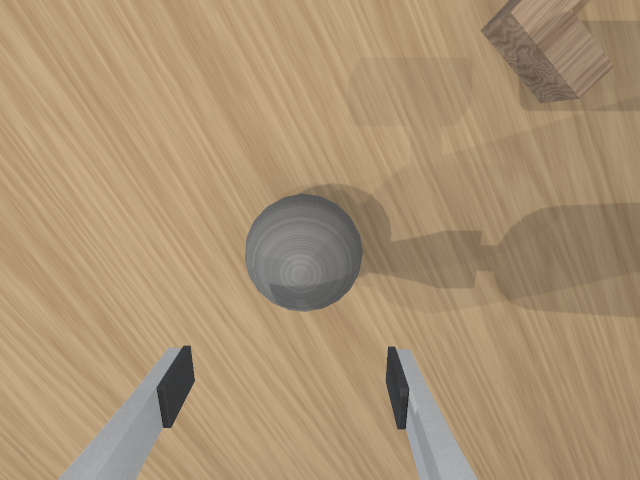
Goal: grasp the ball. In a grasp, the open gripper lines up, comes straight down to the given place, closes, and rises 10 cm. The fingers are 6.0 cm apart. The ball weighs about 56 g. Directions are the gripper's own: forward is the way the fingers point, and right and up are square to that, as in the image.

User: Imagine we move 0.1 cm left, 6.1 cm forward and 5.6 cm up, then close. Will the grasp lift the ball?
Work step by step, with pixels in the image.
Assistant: Open fingertips: (226, 161) and (366, 161)
Their height above the table: 3.6 cm
Way in: clear.
Between the pads: nothing. They close 1.1 cm to the side of it.
Answer: No

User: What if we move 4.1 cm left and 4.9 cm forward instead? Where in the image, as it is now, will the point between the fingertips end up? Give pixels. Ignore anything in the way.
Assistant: (207, 293)

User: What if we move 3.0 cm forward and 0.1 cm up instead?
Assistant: (296, 311)

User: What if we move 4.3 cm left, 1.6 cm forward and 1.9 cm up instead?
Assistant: (164, 285)

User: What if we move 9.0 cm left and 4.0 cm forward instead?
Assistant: (85, 301)

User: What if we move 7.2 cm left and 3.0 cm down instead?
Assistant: (79, 437)

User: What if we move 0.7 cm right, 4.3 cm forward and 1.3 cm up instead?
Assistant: (314, 271)

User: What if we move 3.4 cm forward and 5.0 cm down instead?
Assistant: (299, 411)

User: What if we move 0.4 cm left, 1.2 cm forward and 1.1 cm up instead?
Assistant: (278, 313)
